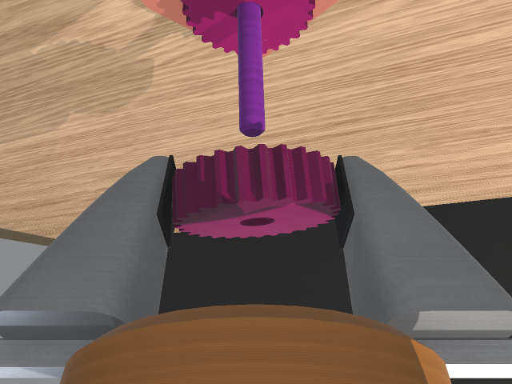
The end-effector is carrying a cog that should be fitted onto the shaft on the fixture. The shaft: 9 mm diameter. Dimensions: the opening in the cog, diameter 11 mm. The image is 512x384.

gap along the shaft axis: 18.5 mm
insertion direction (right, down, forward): [-0.03, -0.96, 0.29]
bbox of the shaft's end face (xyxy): [243, 128, 261, 137]
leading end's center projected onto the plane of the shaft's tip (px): (252, 125)
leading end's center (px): (253, 178)
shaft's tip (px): (252, 132)
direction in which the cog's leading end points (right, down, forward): [-0.08, -0.95, 0.29]
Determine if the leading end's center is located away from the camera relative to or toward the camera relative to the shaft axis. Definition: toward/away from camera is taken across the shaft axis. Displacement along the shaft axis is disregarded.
toward
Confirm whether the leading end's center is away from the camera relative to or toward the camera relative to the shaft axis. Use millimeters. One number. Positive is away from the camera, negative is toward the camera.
-5.3
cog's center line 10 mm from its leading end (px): (256, 208)
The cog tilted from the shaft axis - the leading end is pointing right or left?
left
